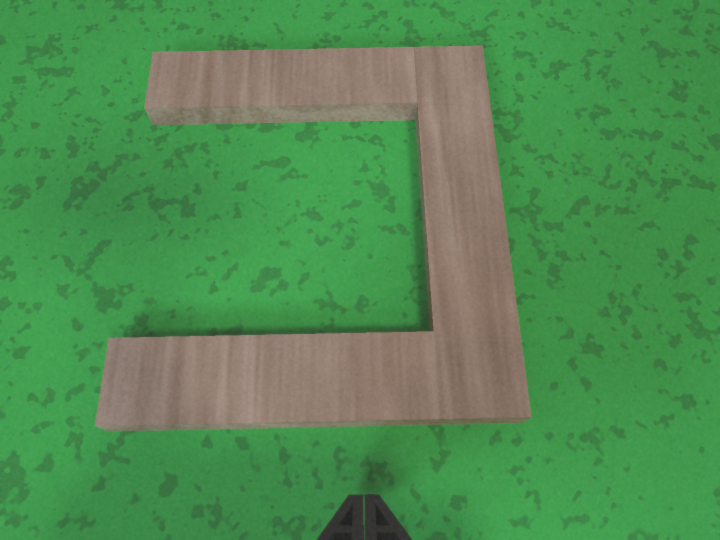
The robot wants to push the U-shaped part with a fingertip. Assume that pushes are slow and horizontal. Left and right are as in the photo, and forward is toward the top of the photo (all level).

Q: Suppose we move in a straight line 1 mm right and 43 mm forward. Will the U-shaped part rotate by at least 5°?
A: No.

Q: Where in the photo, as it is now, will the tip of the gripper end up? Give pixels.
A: (366, 360)

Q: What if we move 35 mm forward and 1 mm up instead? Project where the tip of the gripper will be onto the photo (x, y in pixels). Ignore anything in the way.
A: (363, 385)

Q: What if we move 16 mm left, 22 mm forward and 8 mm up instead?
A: (311, 423)
